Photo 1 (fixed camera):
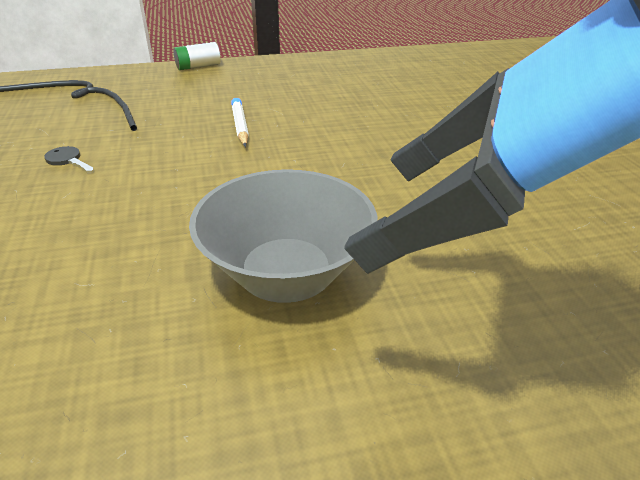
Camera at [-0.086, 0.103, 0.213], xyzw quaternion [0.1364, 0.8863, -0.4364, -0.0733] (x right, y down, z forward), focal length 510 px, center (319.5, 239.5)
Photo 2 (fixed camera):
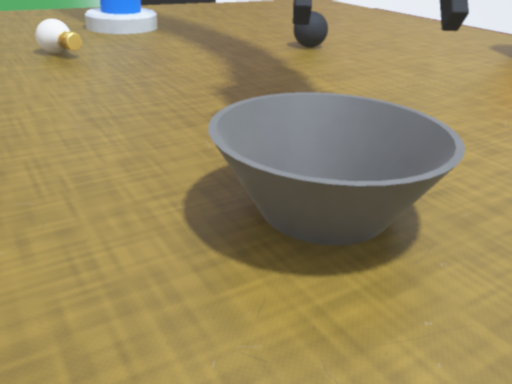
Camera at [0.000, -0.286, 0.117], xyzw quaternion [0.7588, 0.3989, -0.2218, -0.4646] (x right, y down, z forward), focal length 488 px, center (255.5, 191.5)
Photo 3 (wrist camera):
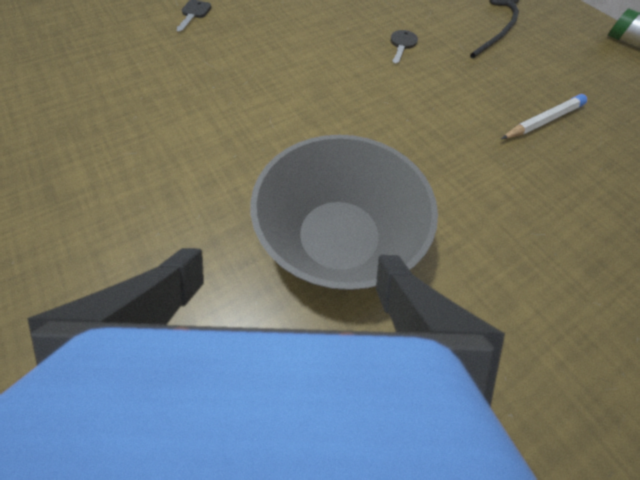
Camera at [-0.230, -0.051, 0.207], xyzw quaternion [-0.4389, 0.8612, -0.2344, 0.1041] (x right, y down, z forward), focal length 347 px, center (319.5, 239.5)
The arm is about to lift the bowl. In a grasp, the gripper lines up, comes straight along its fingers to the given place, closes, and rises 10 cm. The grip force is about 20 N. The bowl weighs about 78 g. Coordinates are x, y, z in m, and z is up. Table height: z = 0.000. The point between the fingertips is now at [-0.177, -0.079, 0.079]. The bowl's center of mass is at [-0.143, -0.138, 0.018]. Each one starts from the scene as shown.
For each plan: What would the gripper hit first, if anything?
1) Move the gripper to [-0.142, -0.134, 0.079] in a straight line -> Nothing
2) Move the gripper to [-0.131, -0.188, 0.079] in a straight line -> Nothing
